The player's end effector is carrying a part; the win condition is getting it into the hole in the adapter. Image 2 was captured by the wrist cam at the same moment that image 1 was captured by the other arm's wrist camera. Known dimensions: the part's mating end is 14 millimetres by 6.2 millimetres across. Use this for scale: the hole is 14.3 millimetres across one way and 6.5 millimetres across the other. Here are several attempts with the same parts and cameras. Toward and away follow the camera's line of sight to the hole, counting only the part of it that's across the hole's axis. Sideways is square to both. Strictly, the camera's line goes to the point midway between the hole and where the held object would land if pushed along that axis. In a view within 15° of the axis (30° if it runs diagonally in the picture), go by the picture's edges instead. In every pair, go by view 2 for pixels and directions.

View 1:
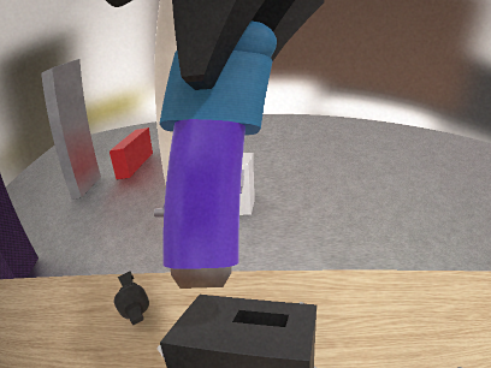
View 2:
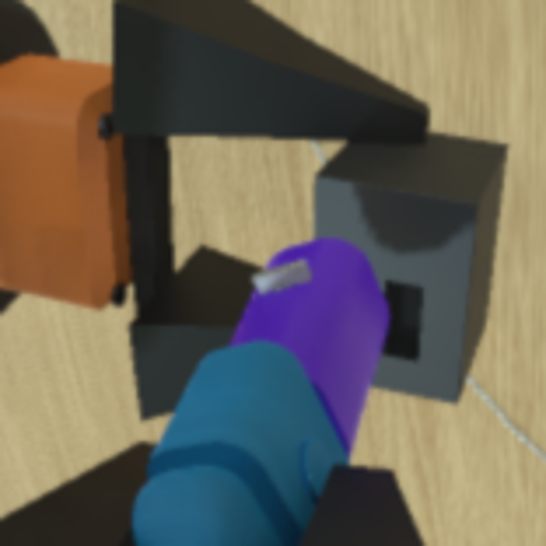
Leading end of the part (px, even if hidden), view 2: [333, 278]
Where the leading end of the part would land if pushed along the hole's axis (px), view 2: [358, 244]

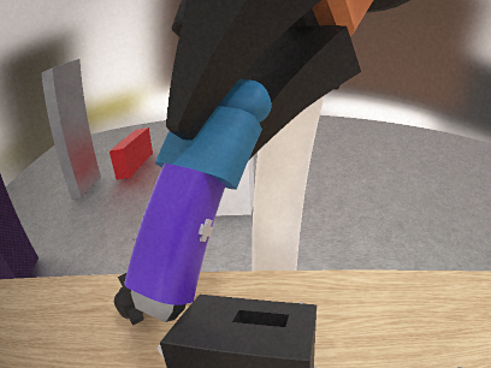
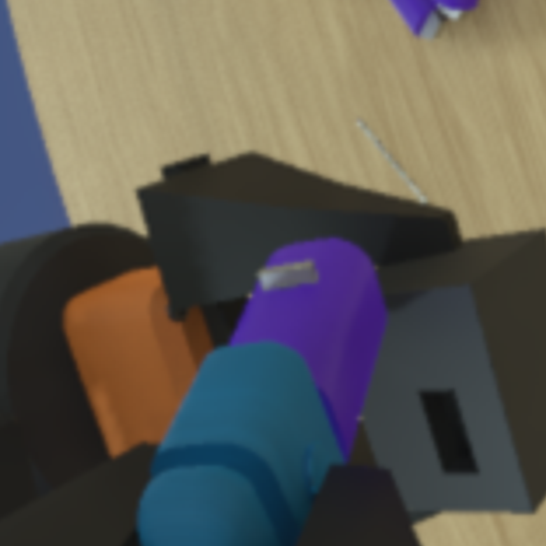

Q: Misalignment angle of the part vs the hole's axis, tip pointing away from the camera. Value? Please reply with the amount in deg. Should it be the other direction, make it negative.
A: 13
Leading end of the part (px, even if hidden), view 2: [333, 278]
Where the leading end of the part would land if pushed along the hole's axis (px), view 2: [346, 271]
